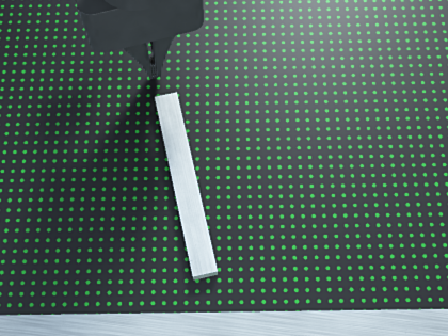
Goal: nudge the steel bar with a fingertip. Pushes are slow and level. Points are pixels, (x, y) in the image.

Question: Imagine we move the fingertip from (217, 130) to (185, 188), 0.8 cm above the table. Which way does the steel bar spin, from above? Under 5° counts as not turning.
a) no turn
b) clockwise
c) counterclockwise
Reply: a
